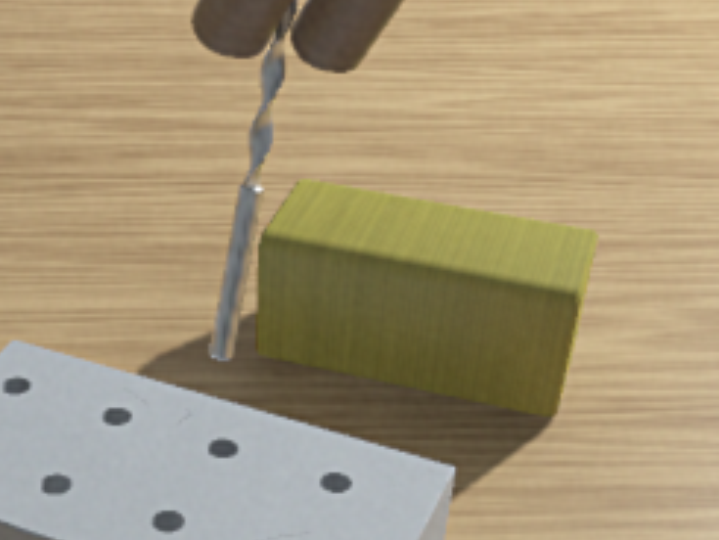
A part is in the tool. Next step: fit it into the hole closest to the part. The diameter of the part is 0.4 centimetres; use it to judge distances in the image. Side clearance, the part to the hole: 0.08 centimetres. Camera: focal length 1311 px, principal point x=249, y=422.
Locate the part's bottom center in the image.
x=220, y=356
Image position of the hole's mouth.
x=223, y=448
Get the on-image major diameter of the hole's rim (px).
31
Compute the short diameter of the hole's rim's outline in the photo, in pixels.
19
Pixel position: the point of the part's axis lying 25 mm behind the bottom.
x=248, y=206
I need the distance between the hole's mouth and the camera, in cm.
23.1 cm
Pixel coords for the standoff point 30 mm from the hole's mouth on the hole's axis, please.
x=225, y=304
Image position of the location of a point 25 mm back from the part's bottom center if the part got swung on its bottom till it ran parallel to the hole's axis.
x=222, y=221
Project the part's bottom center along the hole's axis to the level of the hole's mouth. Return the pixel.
x=218, y=460
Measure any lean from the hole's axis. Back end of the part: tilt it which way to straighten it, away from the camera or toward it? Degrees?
Toward the camera, 20°
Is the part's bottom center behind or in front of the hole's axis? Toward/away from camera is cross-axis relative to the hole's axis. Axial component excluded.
In front
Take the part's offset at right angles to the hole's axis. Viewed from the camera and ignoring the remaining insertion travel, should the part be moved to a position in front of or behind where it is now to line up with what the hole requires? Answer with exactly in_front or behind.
behind
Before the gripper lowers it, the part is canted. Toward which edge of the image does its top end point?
Right
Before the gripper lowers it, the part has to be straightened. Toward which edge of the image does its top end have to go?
Left
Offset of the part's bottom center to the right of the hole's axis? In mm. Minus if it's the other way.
-0.7
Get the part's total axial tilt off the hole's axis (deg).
22
